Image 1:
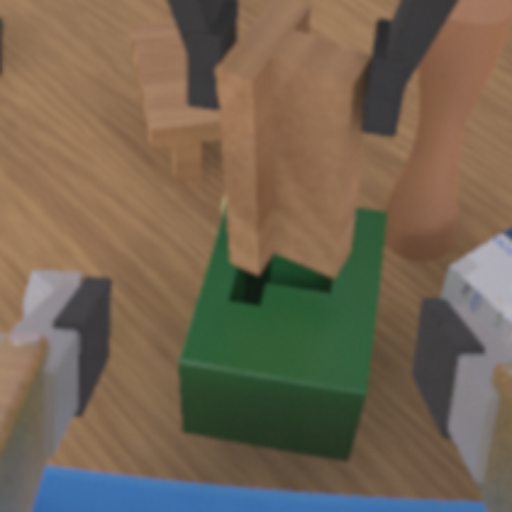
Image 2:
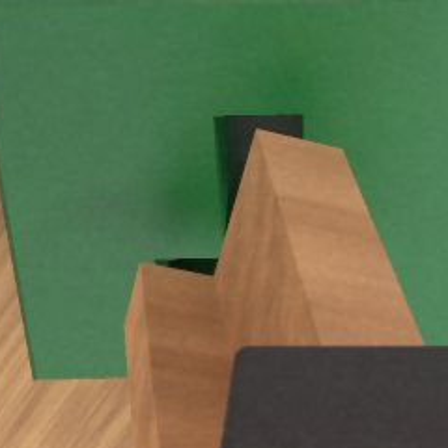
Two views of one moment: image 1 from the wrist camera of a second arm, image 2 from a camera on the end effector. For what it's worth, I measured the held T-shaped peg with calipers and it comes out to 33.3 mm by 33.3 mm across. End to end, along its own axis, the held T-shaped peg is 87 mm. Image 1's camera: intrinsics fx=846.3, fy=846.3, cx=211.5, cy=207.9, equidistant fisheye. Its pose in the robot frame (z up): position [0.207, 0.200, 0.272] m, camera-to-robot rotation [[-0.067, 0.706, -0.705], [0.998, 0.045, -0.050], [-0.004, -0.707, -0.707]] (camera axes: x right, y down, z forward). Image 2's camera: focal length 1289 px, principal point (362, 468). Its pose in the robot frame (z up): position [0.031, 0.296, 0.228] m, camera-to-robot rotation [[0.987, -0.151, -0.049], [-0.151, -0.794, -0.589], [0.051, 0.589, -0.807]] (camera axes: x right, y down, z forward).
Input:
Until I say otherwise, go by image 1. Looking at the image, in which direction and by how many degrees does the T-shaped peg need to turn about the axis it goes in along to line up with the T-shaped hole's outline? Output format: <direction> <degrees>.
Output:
counterclockwise 18
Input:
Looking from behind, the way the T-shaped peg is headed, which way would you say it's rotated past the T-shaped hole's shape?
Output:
Clockwise.
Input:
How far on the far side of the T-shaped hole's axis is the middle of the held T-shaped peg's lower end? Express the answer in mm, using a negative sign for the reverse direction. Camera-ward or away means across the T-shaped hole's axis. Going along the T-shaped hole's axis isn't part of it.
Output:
-1.0
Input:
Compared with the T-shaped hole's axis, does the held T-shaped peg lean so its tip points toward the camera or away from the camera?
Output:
away
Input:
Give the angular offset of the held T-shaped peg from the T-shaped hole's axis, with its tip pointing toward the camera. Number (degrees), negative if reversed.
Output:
-7
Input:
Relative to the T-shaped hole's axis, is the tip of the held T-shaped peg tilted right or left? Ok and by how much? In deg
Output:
right, 2°
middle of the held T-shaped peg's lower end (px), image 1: (298, 245)
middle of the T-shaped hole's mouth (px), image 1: (285, 272)
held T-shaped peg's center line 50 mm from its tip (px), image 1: (301, 145)
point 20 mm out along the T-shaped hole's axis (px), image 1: (288, 233)
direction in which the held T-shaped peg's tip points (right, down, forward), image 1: [0.06, 0.61, 0.79]
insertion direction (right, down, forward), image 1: [0.00, 0.71, 0.71]
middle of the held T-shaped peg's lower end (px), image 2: (266, 247)
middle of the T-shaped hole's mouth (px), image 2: (263, 223)
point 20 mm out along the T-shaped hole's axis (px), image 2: (261, 285)
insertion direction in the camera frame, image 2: [-0.05, -0.59, 0.81]
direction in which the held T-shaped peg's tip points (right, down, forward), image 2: [-0.18, -0.60, 0.78]
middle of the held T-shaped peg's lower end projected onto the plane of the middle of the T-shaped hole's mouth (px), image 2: (267, 201)
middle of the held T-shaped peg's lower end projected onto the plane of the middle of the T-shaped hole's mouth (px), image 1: (295, 275)
